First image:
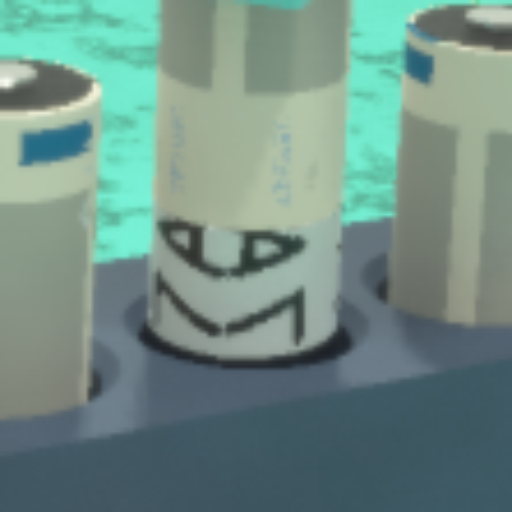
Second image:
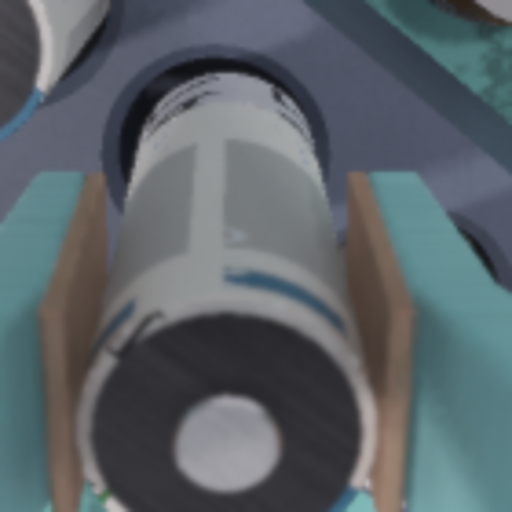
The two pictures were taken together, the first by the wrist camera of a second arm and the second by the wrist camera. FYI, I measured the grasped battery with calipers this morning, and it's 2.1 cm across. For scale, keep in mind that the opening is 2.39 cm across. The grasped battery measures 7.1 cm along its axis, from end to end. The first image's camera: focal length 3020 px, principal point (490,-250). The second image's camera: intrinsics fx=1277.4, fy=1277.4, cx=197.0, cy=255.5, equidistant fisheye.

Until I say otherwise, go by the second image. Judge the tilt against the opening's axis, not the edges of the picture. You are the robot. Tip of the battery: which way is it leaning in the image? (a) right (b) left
b
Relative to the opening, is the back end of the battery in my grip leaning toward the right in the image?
Yes
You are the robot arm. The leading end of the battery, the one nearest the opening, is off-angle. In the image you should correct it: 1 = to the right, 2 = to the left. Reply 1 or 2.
1
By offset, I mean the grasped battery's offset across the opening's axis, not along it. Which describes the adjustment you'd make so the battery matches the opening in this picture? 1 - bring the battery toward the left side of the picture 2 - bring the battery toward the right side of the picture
1
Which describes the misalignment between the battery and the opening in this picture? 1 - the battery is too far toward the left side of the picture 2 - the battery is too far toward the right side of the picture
2
